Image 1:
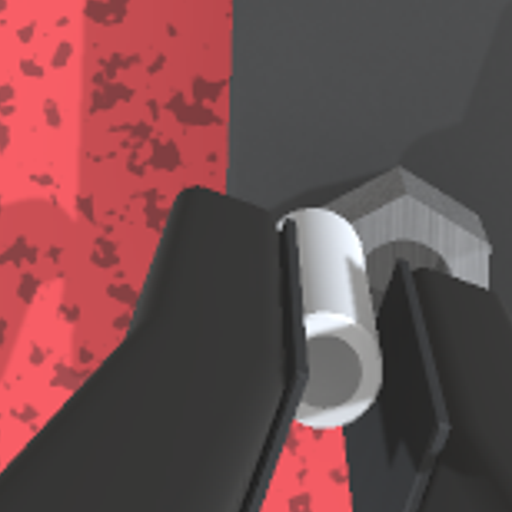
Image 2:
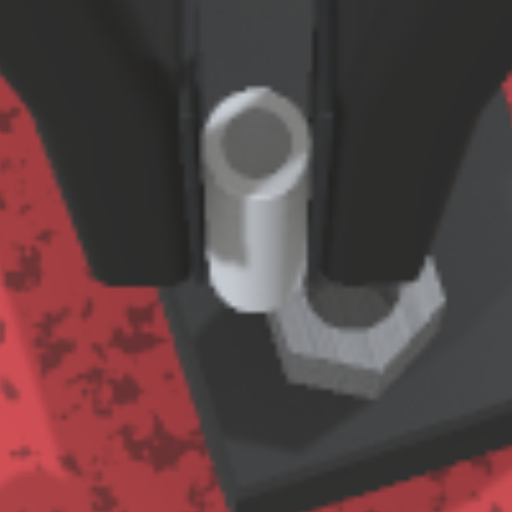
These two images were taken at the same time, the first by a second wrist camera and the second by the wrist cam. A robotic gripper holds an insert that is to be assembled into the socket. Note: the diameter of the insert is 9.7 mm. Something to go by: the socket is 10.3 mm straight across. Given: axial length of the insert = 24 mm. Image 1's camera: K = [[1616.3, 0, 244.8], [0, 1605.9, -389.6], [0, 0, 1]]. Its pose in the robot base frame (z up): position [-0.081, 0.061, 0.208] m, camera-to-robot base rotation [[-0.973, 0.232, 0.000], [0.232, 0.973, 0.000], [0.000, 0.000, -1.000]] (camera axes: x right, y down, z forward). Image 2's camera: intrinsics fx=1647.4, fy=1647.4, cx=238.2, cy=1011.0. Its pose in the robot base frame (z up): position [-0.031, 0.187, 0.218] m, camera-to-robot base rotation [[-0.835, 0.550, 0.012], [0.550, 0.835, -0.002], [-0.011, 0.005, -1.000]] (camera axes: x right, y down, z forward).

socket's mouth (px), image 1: x=403, y=291
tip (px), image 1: x=312, y=257
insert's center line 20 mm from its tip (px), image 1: x=322, y=351
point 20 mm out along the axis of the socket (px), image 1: x=425, y=388
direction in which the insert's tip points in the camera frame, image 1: [0.00, 0.00, 1.00]
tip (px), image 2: x=256, y=265
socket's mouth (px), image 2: x=352, y=281
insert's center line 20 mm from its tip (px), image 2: x=256, y=165
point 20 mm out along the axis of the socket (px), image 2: x=365, y=184
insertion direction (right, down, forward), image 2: [0.01, 0.00, 1.00]
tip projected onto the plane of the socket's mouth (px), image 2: x=256, y=273
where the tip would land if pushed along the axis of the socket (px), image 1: x=312, y=249
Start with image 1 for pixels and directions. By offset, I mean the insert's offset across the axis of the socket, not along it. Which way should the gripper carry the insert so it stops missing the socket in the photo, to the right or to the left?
It should carry it to the right.
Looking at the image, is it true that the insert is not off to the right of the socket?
Yes
